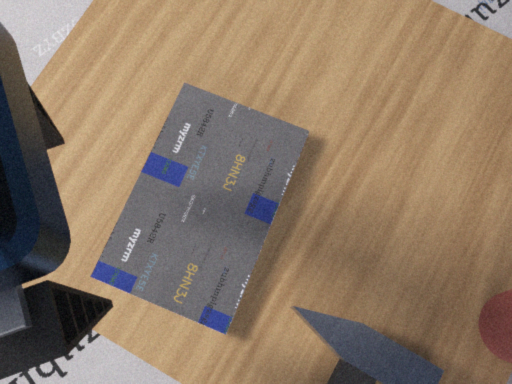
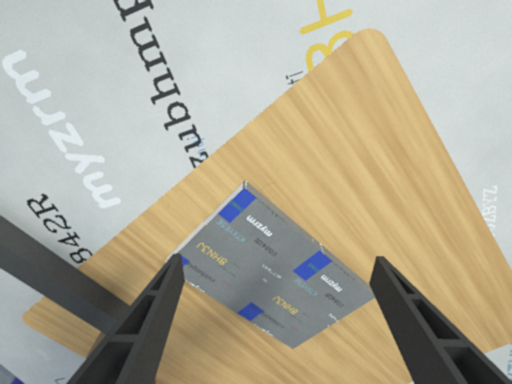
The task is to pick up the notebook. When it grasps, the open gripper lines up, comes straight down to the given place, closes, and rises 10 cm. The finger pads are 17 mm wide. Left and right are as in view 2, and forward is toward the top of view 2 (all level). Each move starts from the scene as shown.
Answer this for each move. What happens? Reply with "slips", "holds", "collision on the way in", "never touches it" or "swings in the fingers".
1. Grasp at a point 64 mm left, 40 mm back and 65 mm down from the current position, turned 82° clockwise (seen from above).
slips
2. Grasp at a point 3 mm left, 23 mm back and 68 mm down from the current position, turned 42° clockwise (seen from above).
collision on the way in
